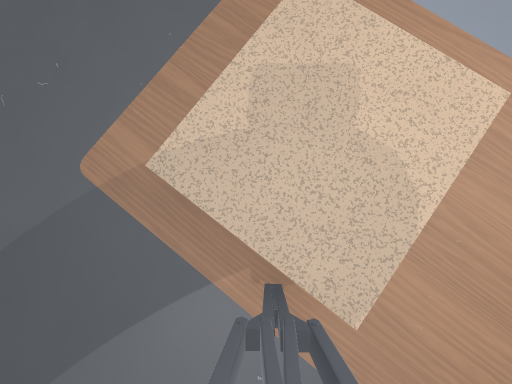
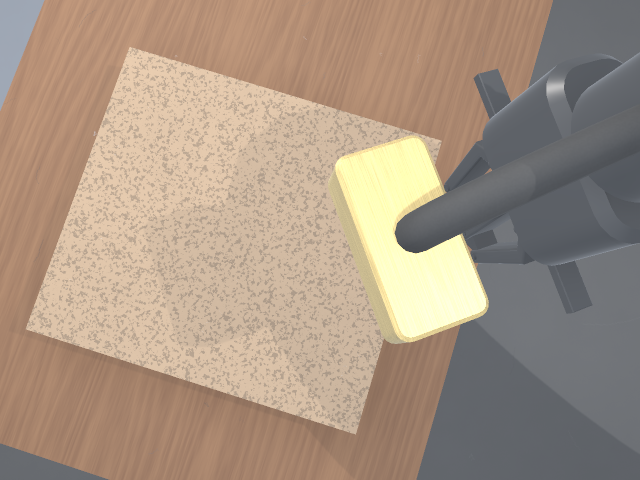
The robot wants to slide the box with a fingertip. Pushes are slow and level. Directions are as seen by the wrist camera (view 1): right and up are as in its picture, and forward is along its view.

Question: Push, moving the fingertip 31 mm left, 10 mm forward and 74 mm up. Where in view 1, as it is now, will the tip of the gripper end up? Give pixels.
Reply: (236, 201)

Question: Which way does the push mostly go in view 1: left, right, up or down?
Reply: up

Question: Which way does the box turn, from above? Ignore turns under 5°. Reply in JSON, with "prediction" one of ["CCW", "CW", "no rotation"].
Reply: {"prediction": "CW"}
